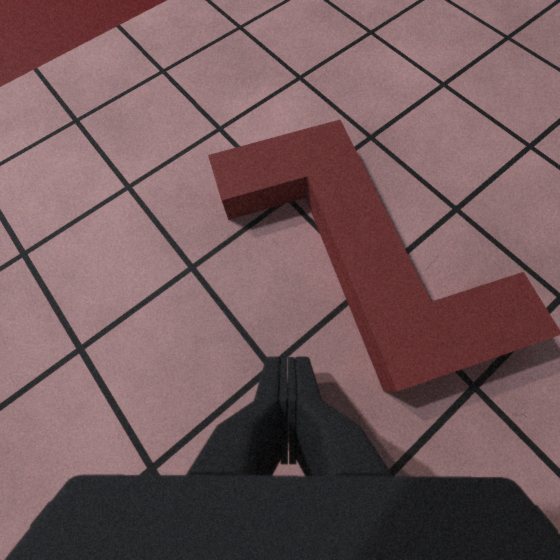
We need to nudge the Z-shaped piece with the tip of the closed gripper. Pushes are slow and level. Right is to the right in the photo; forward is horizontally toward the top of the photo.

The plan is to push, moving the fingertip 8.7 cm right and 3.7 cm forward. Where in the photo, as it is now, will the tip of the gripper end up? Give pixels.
(496, 291)

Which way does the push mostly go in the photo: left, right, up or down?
right

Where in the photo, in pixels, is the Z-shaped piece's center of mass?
(360, 243)

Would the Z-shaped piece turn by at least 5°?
Yes

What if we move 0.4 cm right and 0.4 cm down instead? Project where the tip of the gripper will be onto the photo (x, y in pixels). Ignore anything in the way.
(296, 384)
